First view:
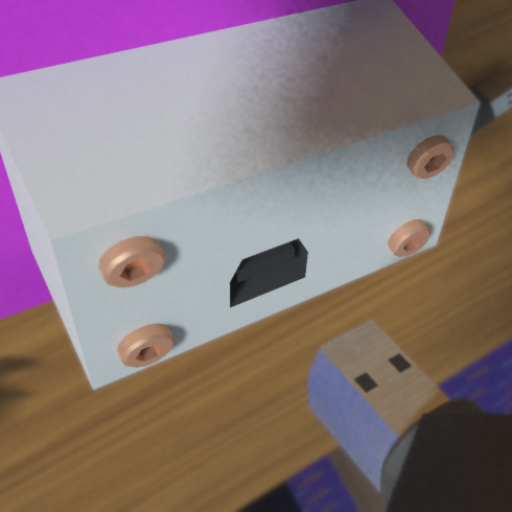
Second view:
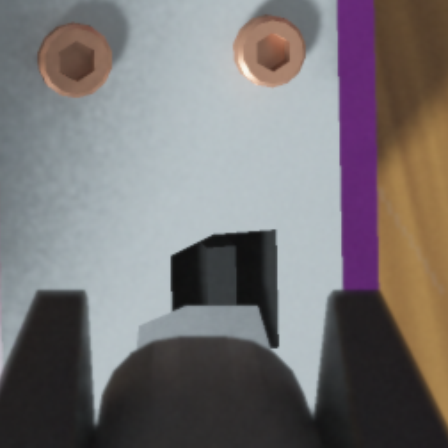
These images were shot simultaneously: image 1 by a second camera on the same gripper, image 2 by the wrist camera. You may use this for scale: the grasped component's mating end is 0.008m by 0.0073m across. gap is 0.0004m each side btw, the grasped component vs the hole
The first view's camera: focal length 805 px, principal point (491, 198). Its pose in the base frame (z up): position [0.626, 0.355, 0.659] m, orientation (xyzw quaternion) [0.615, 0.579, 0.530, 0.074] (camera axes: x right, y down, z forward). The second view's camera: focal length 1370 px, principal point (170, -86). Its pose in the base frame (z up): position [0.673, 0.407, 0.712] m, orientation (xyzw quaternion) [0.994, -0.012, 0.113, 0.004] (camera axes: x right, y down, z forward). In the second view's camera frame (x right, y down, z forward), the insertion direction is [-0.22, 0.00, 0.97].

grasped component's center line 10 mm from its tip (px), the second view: (202, 419)
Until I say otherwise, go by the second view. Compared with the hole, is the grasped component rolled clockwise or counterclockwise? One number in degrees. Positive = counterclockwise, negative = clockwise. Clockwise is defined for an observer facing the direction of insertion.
-2
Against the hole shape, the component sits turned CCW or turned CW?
CW
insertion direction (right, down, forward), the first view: [-0.57, -0.70, 0.43]
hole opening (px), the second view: (224, 293)
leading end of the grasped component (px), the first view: (344, 359)
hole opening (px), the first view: (269, 271)
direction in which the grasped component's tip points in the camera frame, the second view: [0.00, 0.07, 1.00]
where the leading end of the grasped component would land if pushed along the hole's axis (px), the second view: (147, 301)
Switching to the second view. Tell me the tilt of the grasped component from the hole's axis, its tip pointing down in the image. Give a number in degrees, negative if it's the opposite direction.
4
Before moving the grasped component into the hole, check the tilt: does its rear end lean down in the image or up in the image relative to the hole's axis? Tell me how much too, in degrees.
up, 4 deg
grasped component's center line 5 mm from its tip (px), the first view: (377, 394)
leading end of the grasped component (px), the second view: (198, 371)
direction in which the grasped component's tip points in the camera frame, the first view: [-0.67, -0.52, 0.54]
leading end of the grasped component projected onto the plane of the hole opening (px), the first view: (270, 238)
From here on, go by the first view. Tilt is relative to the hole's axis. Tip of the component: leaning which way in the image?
Left
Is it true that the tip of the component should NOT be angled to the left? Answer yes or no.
yes
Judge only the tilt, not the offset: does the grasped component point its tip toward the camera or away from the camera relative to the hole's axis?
away
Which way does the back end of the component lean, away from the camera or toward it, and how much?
Toward the camera, 11 degrees.
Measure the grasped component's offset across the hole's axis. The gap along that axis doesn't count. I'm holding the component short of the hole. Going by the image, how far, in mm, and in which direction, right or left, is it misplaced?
1.7 mm, right
